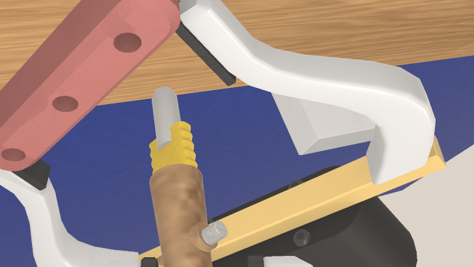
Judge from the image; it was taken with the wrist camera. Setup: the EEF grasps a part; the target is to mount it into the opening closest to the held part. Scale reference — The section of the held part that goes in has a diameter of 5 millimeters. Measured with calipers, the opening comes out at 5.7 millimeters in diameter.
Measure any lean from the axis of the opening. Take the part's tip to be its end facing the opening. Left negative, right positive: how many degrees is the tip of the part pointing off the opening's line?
-2°

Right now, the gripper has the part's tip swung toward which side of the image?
Left

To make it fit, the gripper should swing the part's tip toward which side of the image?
Right

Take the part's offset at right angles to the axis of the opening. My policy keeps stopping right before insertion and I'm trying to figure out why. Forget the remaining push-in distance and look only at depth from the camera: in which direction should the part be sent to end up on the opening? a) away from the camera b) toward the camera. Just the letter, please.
b

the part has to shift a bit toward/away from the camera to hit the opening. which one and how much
toward, 2.2 mm

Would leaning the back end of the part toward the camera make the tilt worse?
Yes

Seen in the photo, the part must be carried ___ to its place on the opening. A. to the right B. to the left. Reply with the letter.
B

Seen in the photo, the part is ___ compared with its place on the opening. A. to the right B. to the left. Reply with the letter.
A

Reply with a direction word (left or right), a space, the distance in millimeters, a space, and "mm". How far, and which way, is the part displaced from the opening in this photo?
right 6.5 mm
